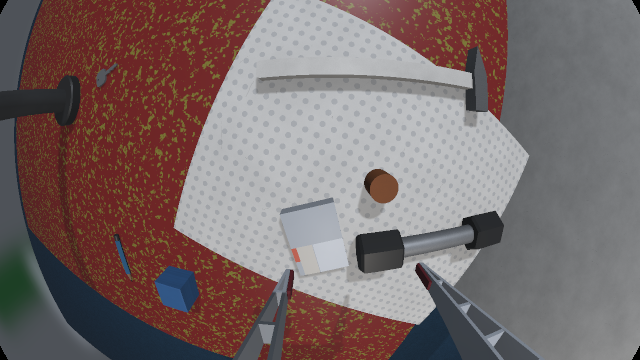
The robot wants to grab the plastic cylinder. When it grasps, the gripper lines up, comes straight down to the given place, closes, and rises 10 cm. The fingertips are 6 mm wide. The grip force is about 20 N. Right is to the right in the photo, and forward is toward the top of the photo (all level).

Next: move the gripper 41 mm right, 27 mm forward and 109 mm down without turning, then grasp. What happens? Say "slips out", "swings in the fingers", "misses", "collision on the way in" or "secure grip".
secure grip

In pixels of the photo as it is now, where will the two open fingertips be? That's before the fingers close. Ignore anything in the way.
(343, 184) and (413, 184)

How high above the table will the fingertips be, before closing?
11 mm
